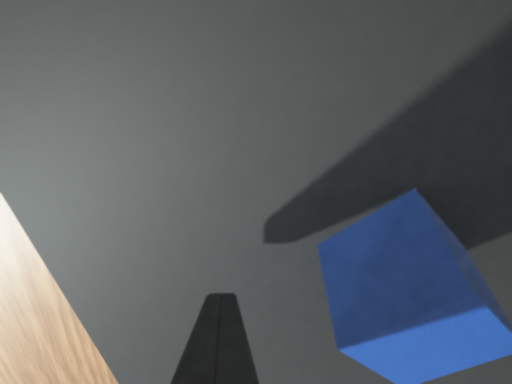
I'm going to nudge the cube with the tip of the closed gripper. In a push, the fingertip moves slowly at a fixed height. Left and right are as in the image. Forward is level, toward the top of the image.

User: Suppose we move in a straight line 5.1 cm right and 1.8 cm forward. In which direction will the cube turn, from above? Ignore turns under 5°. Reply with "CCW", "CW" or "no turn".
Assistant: CW

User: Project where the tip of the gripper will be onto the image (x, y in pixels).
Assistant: [411, 260]

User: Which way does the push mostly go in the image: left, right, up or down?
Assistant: right
